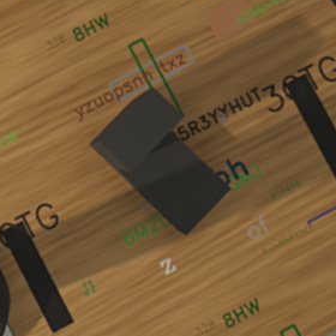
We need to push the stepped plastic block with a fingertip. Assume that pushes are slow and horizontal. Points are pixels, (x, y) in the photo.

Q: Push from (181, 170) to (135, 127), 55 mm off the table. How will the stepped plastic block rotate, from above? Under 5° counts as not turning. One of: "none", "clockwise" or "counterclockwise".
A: none
